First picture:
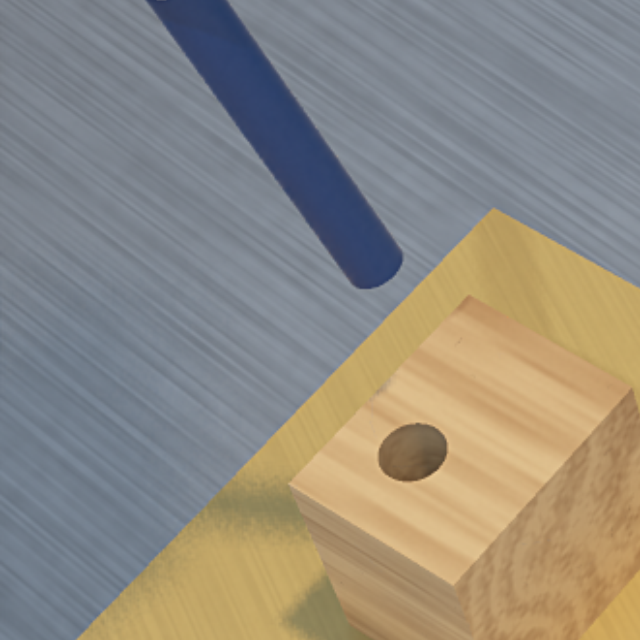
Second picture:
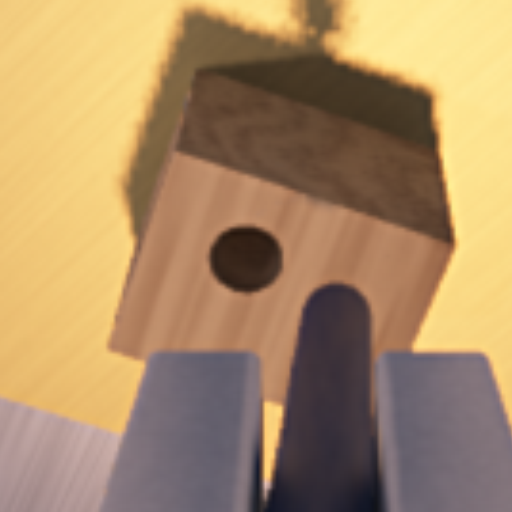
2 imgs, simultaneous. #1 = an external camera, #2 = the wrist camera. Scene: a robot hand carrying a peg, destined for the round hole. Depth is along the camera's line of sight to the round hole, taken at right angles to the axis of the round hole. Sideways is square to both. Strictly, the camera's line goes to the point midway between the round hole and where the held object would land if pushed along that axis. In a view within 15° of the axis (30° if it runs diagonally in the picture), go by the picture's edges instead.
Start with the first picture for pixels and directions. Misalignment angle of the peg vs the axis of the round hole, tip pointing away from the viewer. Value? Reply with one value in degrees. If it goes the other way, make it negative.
-8
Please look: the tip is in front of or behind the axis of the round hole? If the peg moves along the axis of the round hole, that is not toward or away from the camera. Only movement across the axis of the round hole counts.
behind
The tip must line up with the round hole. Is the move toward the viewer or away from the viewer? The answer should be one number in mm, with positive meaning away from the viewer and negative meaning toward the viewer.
-9.6
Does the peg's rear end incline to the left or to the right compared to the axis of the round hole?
left
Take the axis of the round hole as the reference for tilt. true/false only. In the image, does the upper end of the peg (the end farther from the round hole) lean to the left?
true
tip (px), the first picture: (375, 265)
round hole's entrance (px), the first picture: (412, 452)
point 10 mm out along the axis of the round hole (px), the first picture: (393, 401)
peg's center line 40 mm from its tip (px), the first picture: (201, 20)
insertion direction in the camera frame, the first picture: [0.07, 0.59, 0.80]
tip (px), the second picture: (336, 316)
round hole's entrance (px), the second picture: (246, 259)
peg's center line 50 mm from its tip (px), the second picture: (324, 461)
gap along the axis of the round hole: 21.6 mm
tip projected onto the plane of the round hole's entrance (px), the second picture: (336, 231)
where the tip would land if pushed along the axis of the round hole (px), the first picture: (416, 379)
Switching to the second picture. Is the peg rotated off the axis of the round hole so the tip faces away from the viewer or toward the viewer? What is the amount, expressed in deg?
away, 14°
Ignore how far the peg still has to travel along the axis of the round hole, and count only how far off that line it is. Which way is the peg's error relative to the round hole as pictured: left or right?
Right
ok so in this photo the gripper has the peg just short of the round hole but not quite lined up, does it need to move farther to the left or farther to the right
farther to the left
